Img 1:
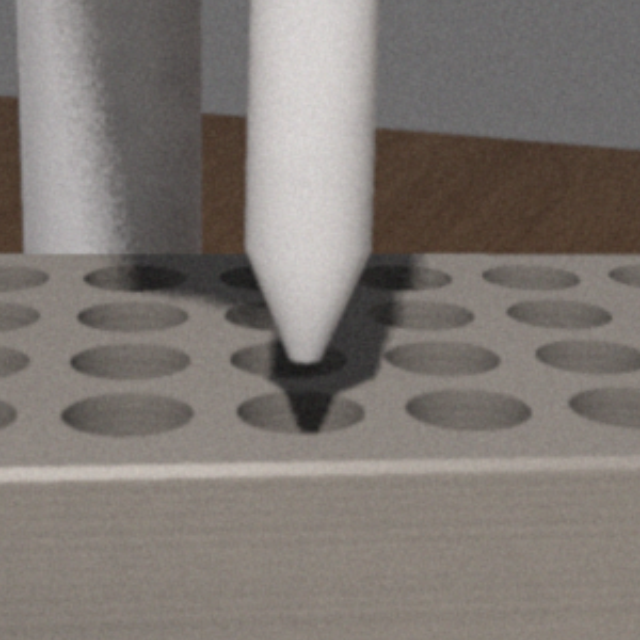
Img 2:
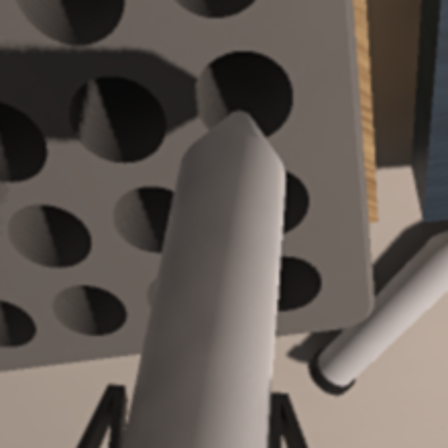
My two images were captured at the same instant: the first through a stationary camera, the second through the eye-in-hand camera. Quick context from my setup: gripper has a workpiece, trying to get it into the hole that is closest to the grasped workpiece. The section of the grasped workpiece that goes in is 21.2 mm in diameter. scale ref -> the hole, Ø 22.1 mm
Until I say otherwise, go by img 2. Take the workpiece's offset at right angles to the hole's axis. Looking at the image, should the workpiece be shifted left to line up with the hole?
No

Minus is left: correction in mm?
0.8 mm

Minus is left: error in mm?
-0.8 mm

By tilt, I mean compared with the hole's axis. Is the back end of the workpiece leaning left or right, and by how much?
Left, 4°

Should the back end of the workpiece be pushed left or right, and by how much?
Right, 4°
